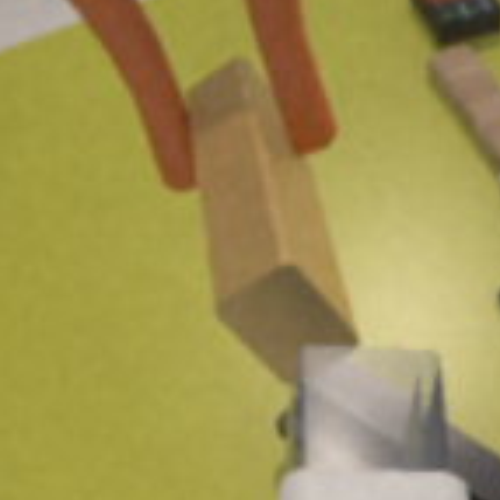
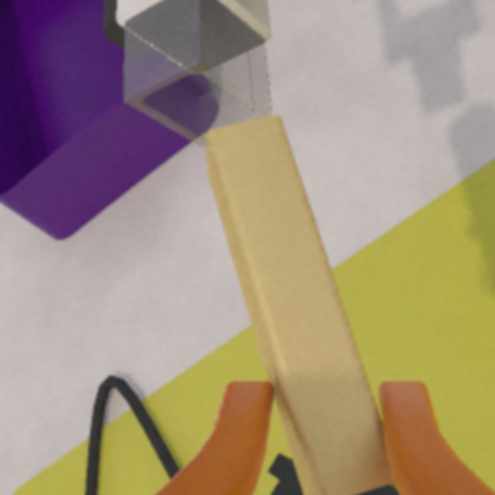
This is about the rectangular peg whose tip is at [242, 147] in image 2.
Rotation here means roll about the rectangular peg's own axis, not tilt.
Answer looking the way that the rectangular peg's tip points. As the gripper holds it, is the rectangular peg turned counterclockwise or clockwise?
clockwise
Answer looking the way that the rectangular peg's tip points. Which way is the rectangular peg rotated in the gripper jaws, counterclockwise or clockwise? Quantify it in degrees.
clockwise, 7°
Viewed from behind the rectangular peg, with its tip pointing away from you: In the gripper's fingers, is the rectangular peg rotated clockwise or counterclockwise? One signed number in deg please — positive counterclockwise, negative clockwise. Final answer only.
-7
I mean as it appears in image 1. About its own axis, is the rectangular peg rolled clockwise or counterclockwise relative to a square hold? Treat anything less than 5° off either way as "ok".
counterclockwise
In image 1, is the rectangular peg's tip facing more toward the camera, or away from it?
toward
